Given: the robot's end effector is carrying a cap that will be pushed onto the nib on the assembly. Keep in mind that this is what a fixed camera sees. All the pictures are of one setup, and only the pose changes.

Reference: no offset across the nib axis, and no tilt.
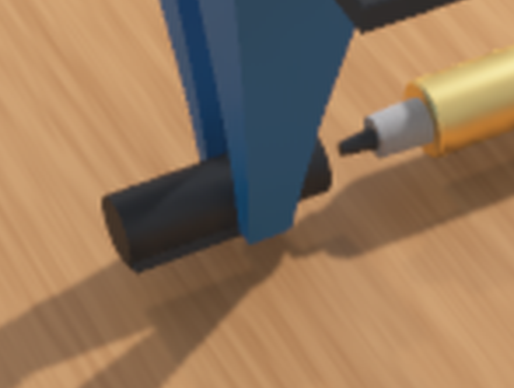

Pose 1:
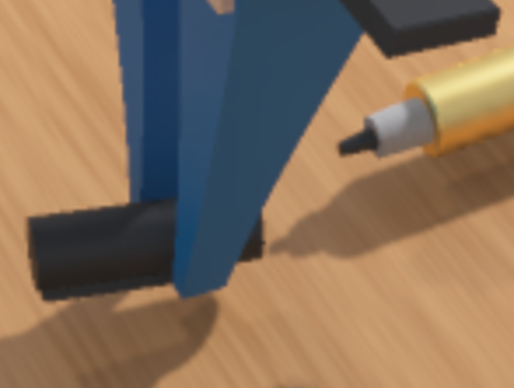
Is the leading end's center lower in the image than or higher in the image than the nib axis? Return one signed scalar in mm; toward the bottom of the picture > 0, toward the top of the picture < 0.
8.6
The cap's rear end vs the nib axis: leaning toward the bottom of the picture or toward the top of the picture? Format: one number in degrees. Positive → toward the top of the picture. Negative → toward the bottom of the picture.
12

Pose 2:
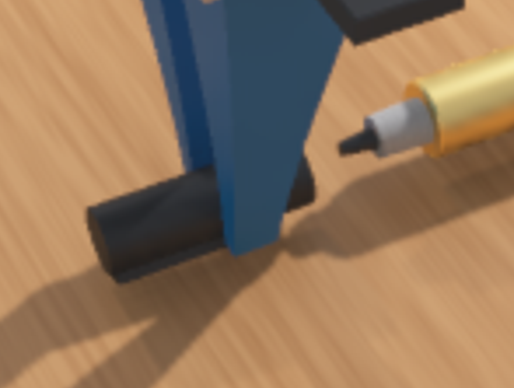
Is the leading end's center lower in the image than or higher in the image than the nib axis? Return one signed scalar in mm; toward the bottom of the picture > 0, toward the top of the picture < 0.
1.4
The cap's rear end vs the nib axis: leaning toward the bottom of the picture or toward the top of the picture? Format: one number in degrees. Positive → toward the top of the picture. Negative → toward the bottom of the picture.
0

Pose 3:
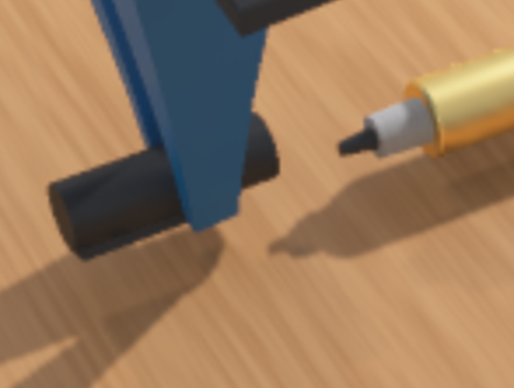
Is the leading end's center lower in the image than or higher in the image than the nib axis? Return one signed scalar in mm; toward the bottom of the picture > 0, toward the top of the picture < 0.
-6.4
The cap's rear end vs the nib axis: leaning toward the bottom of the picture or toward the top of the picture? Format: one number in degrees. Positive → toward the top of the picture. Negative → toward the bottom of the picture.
0

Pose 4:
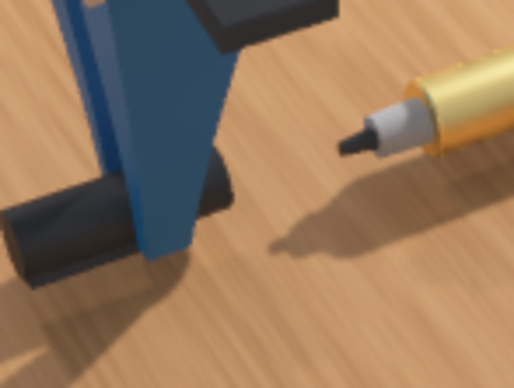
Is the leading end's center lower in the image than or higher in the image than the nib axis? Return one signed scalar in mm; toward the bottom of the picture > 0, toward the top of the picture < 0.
-3.7
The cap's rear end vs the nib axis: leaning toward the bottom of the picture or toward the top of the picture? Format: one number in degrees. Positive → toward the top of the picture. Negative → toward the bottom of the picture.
1

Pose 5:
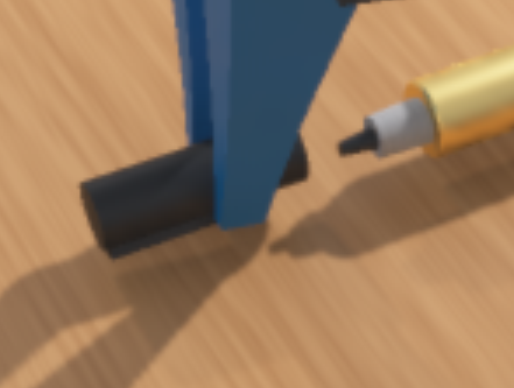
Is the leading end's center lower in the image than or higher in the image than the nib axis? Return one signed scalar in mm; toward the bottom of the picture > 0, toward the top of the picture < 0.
-3.8
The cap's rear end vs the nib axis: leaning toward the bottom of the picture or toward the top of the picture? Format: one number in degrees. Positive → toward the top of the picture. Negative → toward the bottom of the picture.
1

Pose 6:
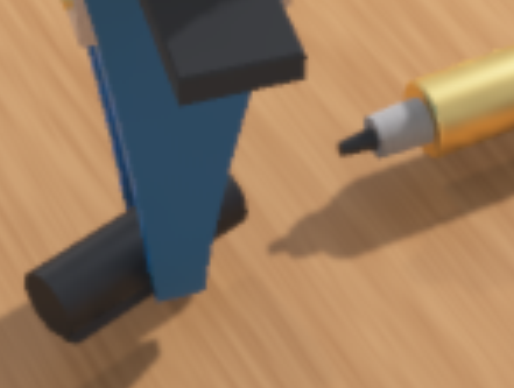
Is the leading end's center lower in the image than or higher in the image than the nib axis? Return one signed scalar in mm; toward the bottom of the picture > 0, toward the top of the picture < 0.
0.1
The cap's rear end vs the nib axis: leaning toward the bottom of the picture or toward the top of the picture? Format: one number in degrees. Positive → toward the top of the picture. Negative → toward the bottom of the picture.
-12

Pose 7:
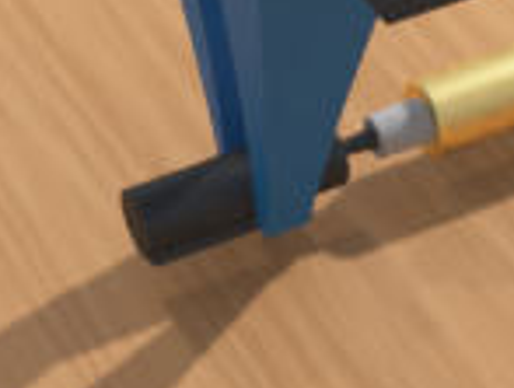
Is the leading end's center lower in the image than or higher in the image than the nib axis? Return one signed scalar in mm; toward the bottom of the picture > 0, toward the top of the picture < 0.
-0.1
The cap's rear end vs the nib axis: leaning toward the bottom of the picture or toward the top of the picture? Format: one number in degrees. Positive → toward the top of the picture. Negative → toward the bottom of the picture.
0
